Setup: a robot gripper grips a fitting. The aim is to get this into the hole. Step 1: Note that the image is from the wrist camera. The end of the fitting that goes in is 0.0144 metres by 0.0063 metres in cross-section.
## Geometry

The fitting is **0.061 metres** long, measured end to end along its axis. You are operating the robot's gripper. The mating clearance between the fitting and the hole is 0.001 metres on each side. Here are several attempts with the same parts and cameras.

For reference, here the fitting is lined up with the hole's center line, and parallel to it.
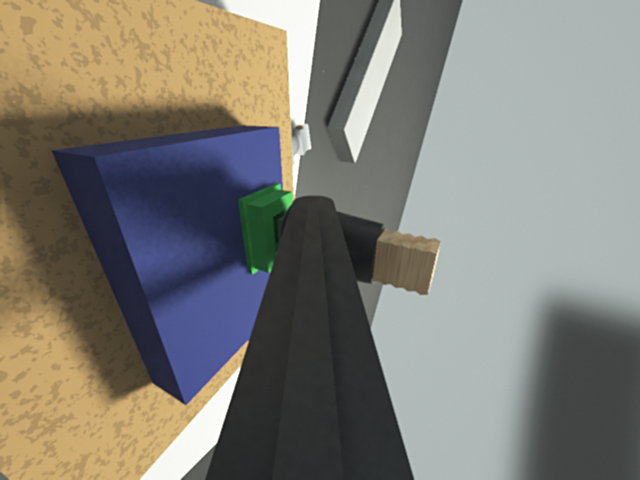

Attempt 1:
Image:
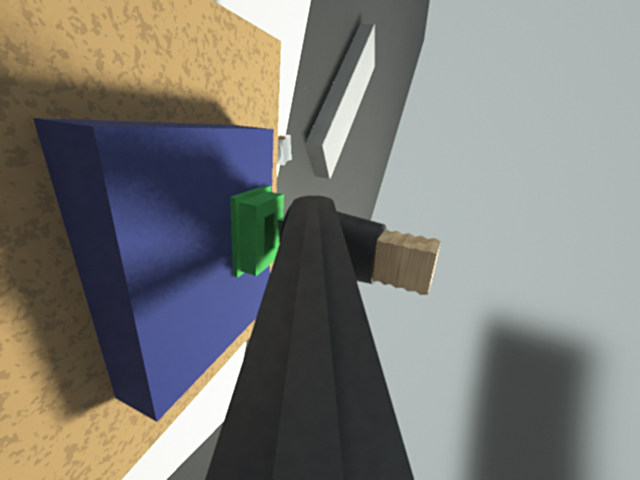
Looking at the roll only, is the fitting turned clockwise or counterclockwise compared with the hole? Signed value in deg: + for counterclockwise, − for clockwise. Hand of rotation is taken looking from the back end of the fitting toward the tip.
6
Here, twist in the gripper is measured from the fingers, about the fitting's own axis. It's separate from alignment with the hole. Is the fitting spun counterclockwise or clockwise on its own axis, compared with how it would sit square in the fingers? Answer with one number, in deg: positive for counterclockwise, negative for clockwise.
0
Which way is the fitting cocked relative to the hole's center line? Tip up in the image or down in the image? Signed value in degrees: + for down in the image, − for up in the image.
0
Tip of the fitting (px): (282, 232)
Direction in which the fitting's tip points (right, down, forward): [-0.88, -0.21, 0.42]
